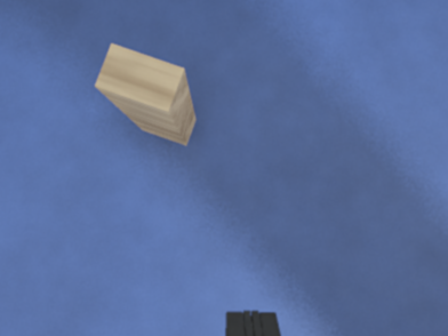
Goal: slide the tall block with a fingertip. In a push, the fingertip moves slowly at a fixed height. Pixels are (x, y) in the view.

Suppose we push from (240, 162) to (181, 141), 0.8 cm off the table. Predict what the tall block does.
It slides, and turns clockwise by about 5° (seen from above).

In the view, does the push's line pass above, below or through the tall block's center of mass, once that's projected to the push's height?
Below it

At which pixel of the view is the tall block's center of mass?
(158, 107)

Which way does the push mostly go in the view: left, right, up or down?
left
